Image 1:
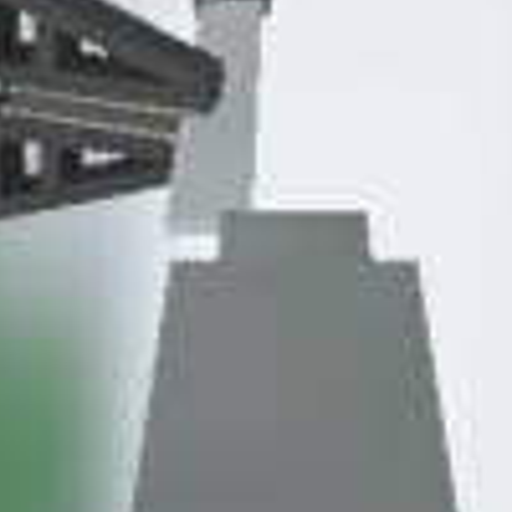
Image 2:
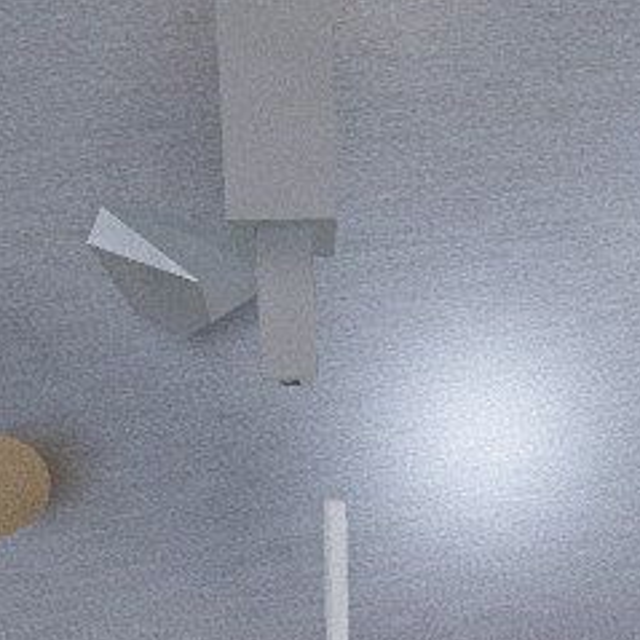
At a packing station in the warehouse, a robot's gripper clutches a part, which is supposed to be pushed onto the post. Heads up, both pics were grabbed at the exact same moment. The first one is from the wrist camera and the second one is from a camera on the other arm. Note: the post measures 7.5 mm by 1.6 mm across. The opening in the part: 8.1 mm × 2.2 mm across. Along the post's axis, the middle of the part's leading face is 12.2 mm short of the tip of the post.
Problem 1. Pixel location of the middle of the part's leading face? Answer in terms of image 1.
(294, 241)

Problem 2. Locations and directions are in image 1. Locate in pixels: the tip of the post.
(208, 226)

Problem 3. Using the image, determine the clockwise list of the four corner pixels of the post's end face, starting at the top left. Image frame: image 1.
(164, 221), (250, 215), (252, 231), (166, 237)

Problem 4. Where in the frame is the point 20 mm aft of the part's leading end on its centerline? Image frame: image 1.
(294, 360)

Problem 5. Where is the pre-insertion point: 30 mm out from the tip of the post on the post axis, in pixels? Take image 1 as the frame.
(189, 401)

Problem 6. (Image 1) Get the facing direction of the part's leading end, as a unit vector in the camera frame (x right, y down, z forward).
[-0.04, -0.42, 0.91]

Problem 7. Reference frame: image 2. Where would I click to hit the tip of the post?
(334, 501)

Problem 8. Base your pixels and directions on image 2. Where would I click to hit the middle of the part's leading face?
(290, 383)

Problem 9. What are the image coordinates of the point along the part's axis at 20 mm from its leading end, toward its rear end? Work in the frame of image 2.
(283, 186)

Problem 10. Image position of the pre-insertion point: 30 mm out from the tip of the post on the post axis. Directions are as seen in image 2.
(328, 188)

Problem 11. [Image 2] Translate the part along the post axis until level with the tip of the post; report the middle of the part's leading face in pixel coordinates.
(293, 498)

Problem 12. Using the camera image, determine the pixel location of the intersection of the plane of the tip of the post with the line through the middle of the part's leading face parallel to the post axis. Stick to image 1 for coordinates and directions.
(294, 181)

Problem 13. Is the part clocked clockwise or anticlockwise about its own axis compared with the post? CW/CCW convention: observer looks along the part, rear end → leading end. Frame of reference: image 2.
Clockwise

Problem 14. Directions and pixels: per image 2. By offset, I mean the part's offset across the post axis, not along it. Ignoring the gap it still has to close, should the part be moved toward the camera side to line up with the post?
Yes

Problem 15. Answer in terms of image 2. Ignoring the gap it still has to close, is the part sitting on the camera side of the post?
No
